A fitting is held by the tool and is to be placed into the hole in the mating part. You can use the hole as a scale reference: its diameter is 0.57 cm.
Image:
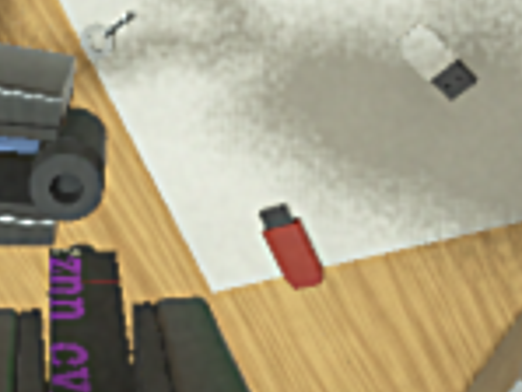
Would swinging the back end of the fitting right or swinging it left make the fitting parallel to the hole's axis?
left
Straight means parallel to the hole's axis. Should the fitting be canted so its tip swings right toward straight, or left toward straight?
Right
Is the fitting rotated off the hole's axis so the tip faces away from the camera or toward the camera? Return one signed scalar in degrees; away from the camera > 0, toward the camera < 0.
1
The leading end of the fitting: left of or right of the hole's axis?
right
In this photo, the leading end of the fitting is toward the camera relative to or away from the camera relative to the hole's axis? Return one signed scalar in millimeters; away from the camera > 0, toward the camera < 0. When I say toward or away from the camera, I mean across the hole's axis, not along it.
0
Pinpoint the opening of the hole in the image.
(66, 189)
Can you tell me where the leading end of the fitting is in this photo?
(80, 255)
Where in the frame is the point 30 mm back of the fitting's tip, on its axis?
(90, 380)
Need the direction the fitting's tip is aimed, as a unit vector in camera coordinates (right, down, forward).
[-0.02, -0.45, 0.89]
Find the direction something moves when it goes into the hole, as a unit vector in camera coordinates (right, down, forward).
[0.07, -0.46, 0.89]
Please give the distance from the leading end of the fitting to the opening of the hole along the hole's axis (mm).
22 mm
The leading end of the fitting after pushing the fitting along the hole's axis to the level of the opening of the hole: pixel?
(87, 189)
